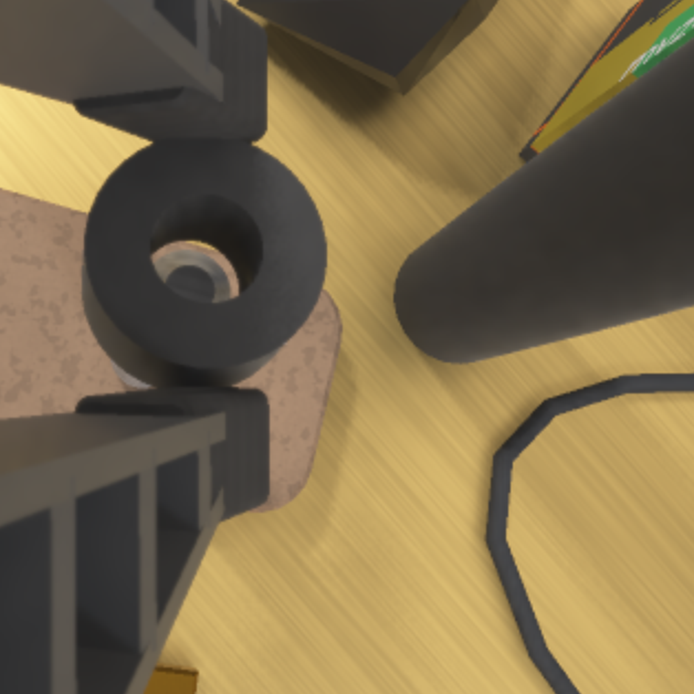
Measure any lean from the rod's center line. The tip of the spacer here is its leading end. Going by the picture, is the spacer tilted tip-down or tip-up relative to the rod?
tip-down
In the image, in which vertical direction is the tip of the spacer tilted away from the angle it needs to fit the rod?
Down
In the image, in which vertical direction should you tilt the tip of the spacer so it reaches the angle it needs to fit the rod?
Up
